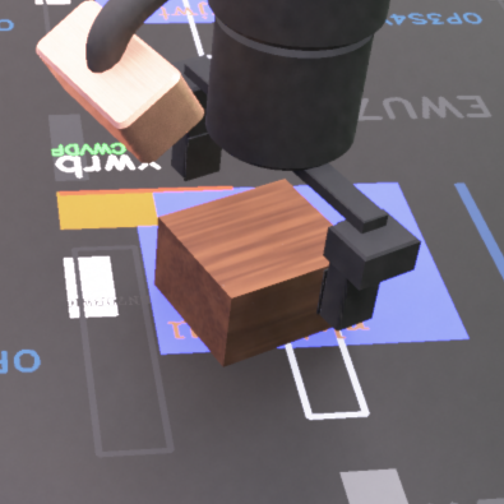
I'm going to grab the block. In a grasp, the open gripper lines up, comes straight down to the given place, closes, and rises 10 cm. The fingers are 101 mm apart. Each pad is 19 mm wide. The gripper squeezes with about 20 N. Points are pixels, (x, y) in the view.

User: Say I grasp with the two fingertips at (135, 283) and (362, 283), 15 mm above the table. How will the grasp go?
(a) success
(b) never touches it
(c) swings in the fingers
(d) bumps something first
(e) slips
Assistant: a
